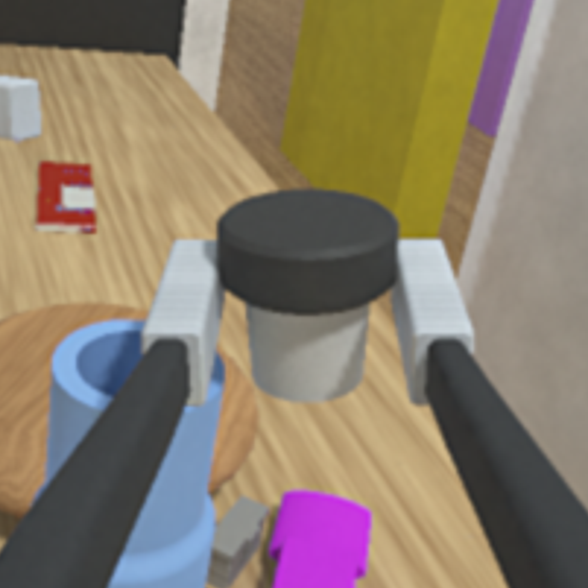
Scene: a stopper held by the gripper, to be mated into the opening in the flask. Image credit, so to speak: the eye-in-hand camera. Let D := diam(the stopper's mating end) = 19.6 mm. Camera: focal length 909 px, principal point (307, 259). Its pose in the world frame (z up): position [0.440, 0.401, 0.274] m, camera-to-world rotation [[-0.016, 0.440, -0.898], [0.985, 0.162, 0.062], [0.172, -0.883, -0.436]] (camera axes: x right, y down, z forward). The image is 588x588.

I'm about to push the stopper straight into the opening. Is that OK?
Not yet. Tilt the stopper's tail end 10° right and 3° toward the camera, pivoting on its lower end. Shift the stopper 26.5 mm left and 2.1 mm toward the camera. Then push it straight in.
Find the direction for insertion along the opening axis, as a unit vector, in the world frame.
[0.00, 0.00, -1.00]
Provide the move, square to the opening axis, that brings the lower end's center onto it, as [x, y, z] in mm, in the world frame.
[2.4, -26.4, 0.0]
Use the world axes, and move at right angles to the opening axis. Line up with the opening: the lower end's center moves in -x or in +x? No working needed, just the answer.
+x
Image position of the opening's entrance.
(140, 364)
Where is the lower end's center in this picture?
(307, 372)
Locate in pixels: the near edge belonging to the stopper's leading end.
(307, 402)
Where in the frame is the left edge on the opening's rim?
(77, 354)
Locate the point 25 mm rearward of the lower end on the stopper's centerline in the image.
(307, 228)
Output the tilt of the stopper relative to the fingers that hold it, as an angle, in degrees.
90°
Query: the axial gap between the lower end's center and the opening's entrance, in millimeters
1.7 mm
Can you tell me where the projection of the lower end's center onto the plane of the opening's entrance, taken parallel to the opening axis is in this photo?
(305, 381)
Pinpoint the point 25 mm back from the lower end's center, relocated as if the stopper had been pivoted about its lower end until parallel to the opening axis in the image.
(336, 233)
